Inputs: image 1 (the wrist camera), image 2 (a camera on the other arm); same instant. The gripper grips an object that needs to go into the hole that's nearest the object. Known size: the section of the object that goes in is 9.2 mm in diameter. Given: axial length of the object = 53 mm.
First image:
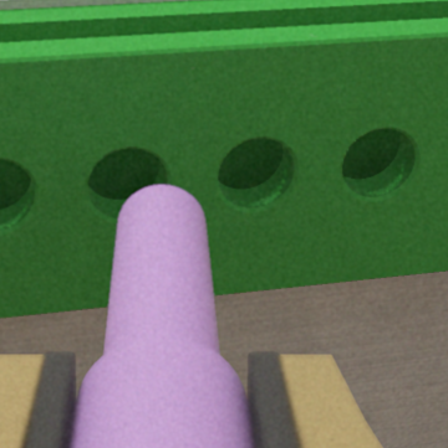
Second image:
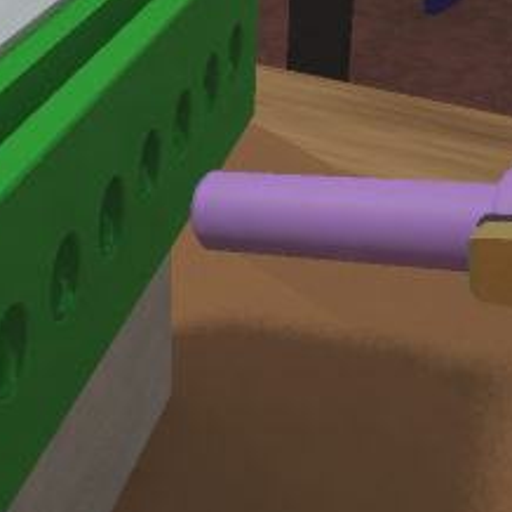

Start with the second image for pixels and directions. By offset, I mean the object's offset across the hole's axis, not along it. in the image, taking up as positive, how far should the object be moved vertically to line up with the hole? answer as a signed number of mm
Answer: -2.2 mm

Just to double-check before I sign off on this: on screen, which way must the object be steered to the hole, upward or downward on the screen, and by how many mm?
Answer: Downward, 2.2 mm

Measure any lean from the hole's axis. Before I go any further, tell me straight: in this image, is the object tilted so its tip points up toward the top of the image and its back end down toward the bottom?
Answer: No

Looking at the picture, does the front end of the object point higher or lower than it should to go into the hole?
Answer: lower

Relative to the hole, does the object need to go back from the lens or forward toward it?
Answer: Forward toward the lens, 0.9 mm.

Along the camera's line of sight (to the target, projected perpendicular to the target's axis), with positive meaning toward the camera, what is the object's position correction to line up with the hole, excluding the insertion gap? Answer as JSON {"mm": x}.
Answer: {"mm": 0.9}

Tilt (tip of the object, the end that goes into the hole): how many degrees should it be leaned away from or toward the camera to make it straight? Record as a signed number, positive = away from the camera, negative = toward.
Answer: -13.8°

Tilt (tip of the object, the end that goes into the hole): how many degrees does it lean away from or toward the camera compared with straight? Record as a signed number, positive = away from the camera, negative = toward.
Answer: 13.8°

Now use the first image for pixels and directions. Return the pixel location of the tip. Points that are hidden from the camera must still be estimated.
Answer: [161, 222]

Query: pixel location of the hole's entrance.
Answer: [128, 186]

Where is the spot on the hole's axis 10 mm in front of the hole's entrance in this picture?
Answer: [143, 232]

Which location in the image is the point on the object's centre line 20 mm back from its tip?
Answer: [161, 315]

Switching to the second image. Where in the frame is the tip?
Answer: [205, 210]

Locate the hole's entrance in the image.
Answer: [113, 217]

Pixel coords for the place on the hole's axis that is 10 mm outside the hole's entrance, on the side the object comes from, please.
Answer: [193, 227]

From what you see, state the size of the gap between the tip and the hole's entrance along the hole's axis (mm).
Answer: 11.0

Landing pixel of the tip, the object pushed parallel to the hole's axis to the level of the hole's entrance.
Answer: [117, 199]

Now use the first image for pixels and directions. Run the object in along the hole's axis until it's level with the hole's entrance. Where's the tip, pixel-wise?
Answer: [143, 173]

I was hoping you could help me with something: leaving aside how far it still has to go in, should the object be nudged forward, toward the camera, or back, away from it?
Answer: back

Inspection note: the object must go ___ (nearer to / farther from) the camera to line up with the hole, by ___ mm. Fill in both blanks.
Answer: Farther from, 1.0 mm

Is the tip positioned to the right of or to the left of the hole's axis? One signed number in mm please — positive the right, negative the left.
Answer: 2.2

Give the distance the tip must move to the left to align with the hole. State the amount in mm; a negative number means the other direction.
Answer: 2.2
